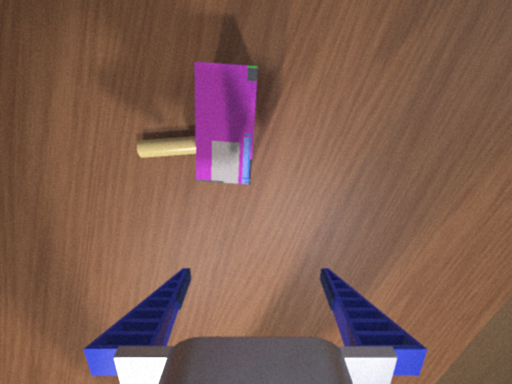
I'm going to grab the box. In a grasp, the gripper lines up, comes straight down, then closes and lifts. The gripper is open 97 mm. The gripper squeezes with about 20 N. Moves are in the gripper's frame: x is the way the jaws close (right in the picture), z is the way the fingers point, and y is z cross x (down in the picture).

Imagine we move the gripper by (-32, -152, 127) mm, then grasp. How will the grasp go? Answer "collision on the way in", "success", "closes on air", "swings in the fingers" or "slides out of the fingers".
success

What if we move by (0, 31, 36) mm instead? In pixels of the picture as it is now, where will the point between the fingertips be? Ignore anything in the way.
(255, 276)

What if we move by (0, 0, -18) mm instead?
(255, 290)

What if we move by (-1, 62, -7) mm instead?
(254, 342)

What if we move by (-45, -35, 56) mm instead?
(206, 201)

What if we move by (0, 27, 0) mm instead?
(255, 301)

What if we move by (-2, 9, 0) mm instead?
(252, 283)

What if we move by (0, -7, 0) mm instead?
(255, 265)

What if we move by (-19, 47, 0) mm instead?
(232, 321)
